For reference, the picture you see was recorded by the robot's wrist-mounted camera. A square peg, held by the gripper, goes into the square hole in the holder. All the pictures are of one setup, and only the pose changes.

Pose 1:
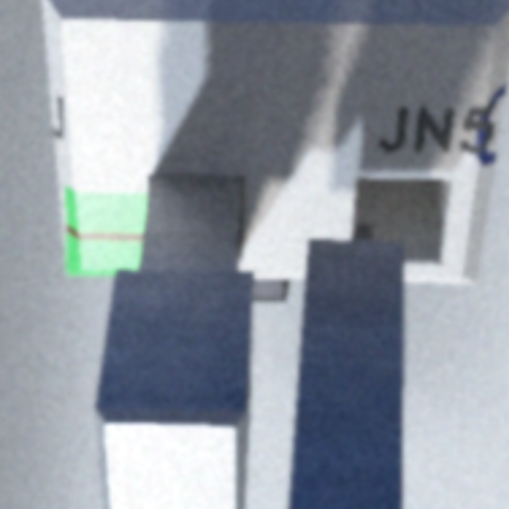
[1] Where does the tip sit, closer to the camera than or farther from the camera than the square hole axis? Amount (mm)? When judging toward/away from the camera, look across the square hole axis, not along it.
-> closer, 2 mm
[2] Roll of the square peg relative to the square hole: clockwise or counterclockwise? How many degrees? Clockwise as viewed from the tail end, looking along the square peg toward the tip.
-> 0°
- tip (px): (353,279)
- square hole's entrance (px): (400,221)
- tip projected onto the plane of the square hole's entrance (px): (351,211)

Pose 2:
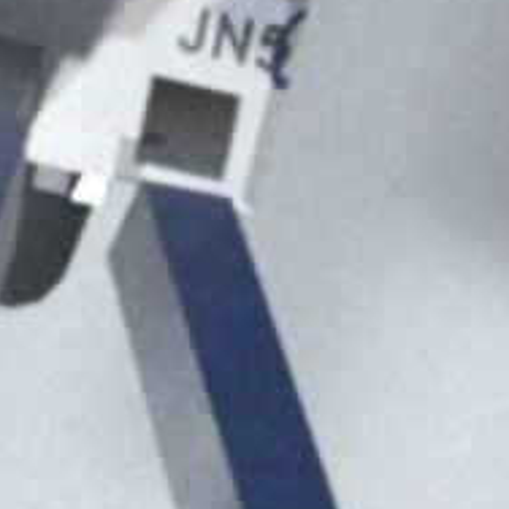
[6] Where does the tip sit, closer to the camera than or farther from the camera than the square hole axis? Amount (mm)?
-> closer, 2 mm
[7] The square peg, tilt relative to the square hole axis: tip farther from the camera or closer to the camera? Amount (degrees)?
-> closer, 9°
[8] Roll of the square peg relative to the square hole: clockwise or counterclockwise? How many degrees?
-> clockwise, 11°
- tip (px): (167,225)
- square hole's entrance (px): (188,129)
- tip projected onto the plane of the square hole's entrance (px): (188,114)

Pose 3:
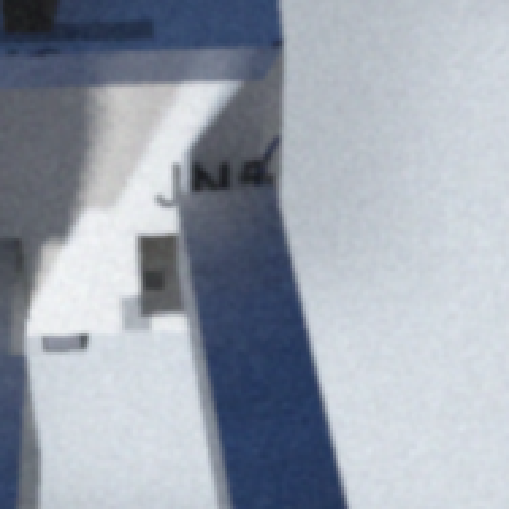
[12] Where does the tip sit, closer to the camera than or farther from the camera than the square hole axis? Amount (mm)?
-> closer, 7 mm
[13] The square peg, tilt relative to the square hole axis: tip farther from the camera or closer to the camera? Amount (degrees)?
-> closer, 4°
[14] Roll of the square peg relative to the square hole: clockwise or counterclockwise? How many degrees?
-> 0°
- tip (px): (225,227)
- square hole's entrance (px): (188,274)
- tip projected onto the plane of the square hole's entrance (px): (224,212)

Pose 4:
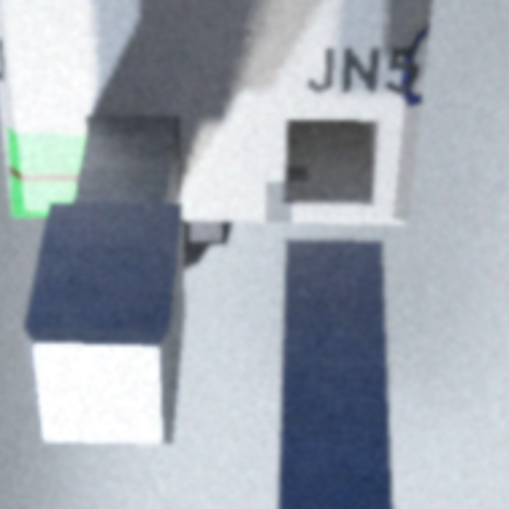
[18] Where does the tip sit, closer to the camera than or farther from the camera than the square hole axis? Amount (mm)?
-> 0 mm
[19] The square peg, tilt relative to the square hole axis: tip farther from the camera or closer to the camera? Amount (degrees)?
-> 0°
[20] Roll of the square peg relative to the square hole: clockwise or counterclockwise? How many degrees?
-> 0°
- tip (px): (331,279)
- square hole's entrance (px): (331,162)
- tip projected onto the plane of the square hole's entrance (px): (331,162)

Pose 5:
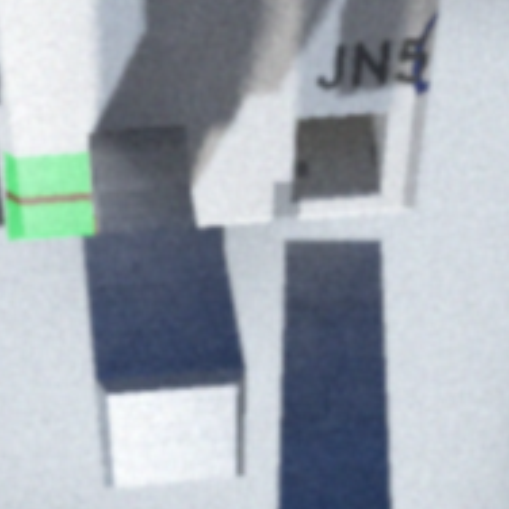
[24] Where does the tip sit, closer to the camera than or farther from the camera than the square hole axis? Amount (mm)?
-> farther, 1 mm
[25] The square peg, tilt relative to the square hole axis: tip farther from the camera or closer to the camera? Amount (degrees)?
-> farther, 5°
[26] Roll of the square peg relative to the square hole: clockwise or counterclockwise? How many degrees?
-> counterclockwise, 1°
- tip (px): (331,279)
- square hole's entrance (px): (340,157)
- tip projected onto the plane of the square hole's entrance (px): (305,173)

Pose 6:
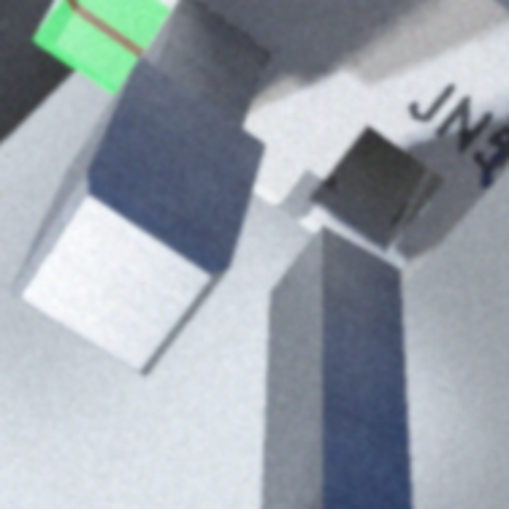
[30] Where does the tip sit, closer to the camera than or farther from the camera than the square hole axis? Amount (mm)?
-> farther, 6 mm
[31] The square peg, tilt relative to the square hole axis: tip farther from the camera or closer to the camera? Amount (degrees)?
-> closer, 3°
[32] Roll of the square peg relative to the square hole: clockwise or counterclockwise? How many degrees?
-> counterclockwise, 1°
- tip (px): (334,279)
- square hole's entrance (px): (377,190)
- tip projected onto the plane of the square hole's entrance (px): (343,235)

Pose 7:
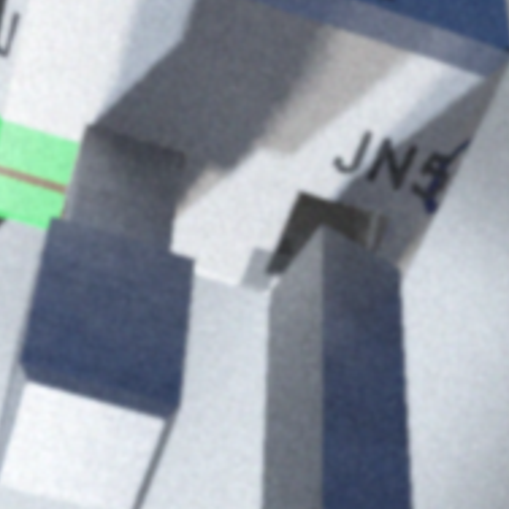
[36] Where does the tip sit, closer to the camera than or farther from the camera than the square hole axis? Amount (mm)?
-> farther, 1 mm
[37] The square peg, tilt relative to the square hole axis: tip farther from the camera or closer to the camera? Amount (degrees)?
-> closer, 1°
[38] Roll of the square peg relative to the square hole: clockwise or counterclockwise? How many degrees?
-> clockwise, 14°
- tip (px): (334,279)
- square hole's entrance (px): (328,246)
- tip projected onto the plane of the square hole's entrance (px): (334,259)

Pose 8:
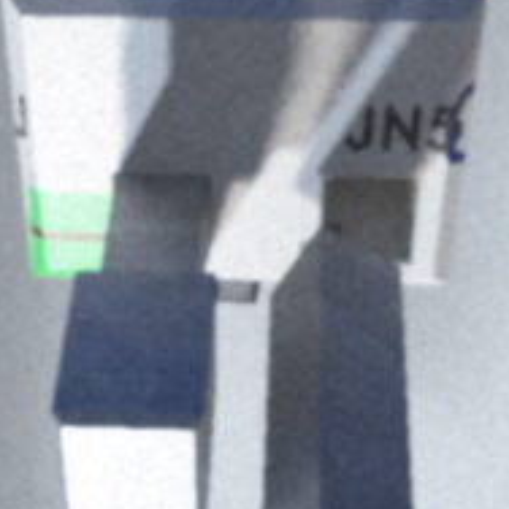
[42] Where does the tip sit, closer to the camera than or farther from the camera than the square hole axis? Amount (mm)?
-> 0 mm
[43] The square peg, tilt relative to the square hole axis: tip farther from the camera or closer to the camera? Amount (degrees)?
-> 0°
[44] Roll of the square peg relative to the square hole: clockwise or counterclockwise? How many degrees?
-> clockwise, 30°
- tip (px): (335,279)
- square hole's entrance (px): (368,221)
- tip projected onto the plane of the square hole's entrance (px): (334,224)
